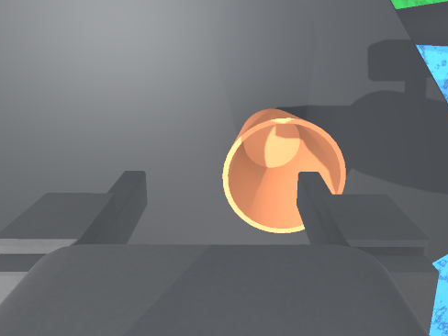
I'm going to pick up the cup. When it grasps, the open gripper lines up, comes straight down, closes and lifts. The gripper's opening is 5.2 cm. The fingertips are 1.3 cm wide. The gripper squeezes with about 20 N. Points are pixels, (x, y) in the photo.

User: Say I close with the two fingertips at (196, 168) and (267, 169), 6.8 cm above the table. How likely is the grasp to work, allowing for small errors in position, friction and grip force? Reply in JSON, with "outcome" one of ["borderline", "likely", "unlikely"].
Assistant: {"outcome": "likely"}
